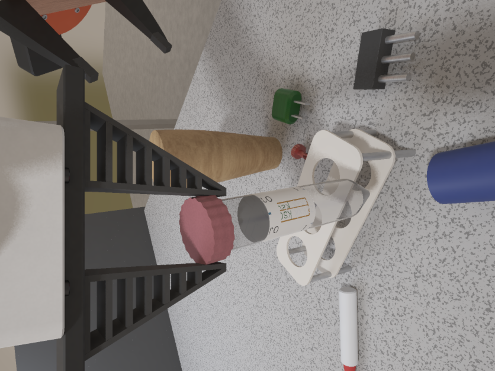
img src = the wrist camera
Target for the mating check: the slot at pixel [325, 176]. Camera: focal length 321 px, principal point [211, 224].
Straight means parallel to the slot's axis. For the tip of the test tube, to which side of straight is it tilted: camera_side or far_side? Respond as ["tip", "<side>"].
["tip", "far_side"]

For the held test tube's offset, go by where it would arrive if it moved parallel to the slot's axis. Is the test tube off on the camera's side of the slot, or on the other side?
the camera's side

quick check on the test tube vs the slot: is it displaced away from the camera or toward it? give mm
toward the camera, 32 mm

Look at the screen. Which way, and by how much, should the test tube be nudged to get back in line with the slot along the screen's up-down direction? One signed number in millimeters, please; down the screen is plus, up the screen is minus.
-14 mm

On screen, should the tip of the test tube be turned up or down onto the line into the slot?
down

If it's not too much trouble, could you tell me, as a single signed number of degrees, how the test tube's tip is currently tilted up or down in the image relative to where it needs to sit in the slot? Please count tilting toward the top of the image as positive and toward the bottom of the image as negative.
+2°

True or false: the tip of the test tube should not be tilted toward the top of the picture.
True
